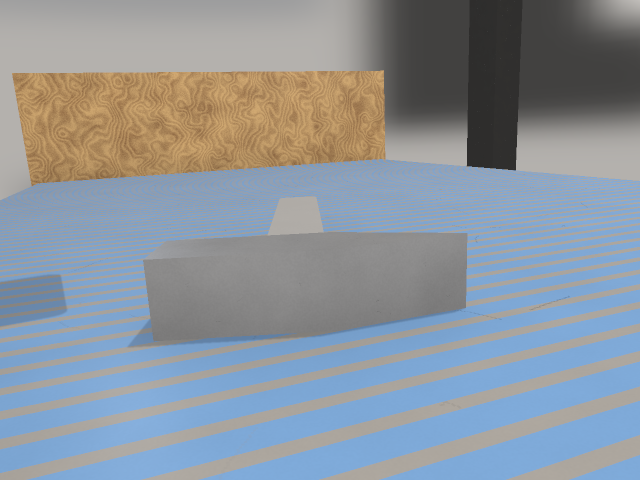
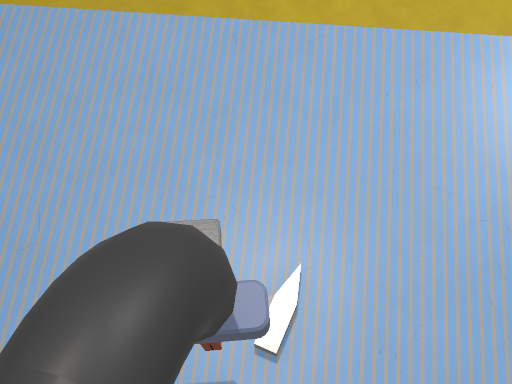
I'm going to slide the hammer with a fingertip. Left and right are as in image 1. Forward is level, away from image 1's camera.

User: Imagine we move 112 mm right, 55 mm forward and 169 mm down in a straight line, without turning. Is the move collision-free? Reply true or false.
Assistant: true
